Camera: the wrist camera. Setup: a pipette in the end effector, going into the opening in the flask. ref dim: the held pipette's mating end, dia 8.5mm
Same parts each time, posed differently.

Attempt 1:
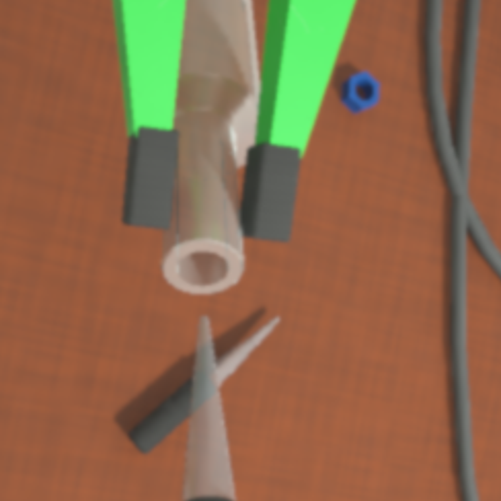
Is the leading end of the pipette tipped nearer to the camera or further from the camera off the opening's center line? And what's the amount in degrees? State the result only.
0°
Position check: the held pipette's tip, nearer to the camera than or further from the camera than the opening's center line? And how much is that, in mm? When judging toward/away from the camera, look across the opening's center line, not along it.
0.0 mm
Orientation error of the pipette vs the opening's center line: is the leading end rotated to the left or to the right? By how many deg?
0°
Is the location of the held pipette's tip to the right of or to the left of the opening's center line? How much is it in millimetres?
0.0 mm
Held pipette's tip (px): (203, 318)

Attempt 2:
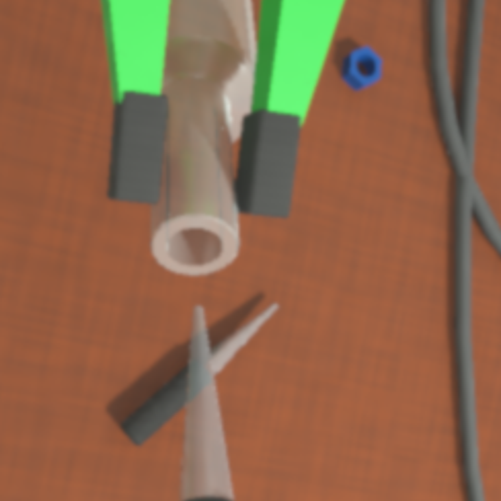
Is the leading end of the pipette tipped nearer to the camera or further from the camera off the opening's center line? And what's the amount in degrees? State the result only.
3° nearer
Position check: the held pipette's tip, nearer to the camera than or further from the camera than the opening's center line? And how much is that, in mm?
6.4 mm further
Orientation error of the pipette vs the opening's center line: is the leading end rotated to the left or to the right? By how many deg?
1° left
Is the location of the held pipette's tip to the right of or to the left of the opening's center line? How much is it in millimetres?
0.3 mm right
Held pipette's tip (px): (197, 308)

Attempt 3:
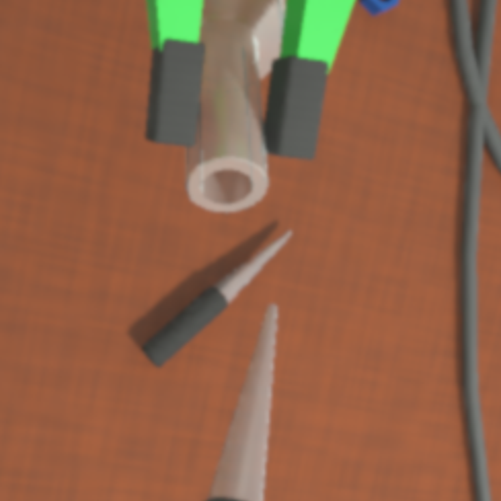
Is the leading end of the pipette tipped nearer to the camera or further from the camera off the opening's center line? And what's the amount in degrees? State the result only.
2° further
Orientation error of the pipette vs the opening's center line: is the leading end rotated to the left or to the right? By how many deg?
13° right
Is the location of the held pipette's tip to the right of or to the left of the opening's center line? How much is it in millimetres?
7.2 mm right
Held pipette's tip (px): (272, 306)

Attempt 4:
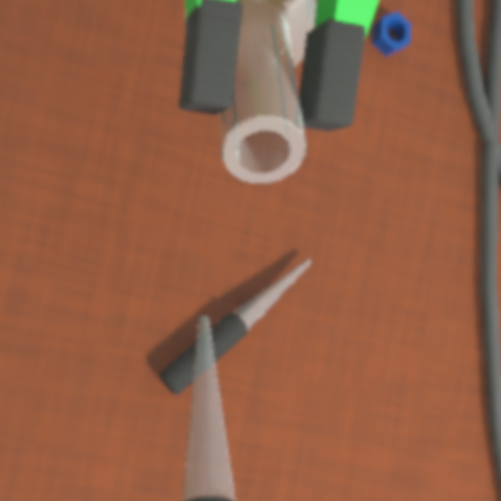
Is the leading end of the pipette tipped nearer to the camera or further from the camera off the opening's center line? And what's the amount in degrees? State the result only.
0°
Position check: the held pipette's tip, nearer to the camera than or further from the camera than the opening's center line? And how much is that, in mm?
14.0 mm further
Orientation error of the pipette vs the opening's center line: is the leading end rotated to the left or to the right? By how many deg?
0°
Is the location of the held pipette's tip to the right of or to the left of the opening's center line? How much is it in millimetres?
12.8 mm left
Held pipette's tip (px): (203, 318)

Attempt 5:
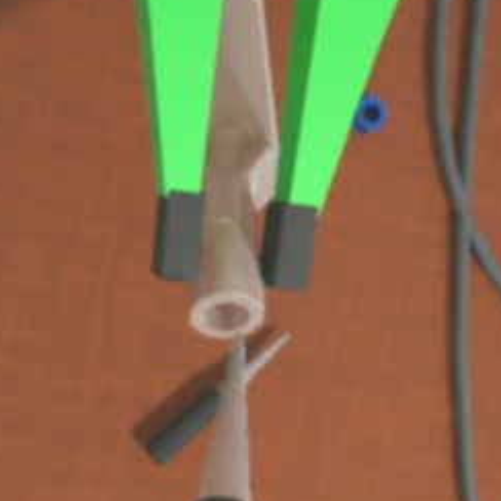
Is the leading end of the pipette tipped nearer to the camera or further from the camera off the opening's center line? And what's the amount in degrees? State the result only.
7° further
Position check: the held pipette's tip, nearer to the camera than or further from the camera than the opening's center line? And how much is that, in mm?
9.4 mm nearer
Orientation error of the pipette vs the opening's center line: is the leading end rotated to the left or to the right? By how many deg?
6° right
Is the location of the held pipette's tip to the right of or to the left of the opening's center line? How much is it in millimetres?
2.3 mm right
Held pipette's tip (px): (238, 334)

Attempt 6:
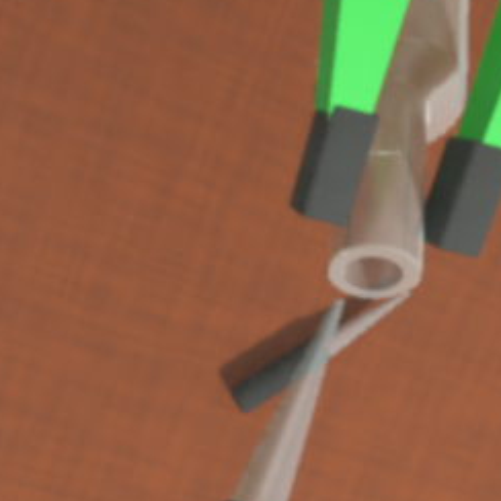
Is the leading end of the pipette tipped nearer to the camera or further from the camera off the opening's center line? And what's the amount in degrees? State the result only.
7° nearer
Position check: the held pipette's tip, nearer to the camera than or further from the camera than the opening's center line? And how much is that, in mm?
3.9 mm nearer
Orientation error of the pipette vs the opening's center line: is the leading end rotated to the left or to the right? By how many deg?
15° right
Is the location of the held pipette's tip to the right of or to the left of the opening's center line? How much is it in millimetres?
5.1 mm left
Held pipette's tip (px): (338, 301)

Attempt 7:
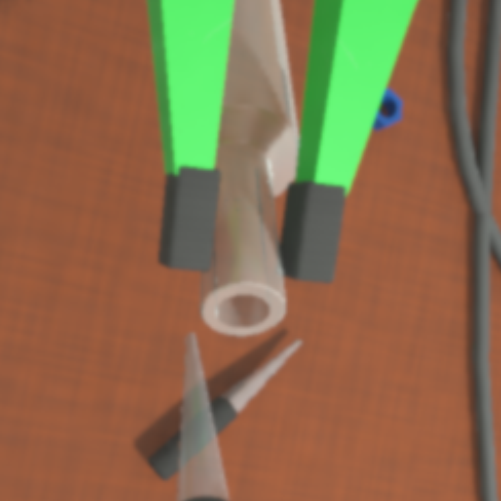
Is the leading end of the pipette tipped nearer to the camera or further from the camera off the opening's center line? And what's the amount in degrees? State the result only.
6° further
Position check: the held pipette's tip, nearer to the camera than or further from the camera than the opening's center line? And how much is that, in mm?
4.5 mm further
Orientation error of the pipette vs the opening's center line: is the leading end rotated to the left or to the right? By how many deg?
3° left
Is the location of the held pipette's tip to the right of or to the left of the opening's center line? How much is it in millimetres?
9.9 mm left
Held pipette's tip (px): (190, 335)

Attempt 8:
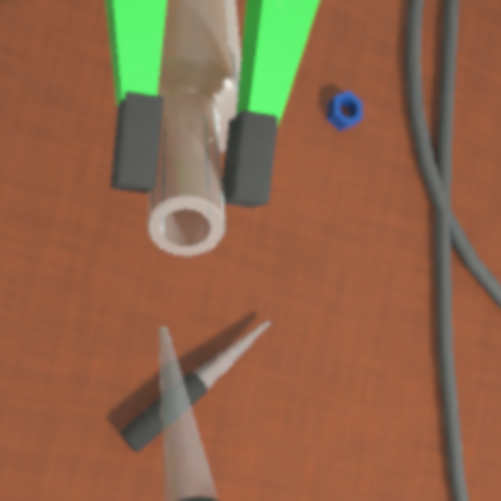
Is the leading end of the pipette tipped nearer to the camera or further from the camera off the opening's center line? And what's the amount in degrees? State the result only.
1° nearer
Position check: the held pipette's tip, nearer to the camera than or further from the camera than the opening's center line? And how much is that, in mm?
3.1 mm further
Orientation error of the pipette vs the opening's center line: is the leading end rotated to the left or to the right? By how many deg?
8° left
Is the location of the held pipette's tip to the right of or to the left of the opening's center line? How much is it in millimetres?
4.4 mm left
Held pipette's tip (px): (162, 329)
